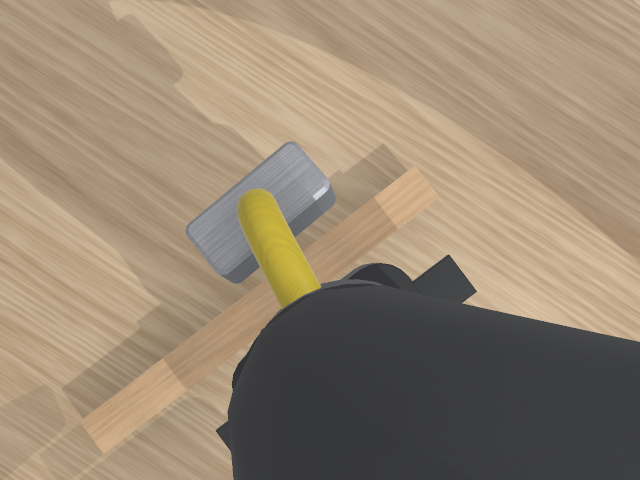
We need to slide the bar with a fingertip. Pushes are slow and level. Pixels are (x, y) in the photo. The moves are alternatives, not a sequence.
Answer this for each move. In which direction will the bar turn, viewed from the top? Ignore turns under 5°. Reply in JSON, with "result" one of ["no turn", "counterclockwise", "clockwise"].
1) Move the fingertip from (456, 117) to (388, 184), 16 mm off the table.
{"result": "no turn"}
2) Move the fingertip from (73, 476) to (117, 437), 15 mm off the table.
{"result": "no turn"}
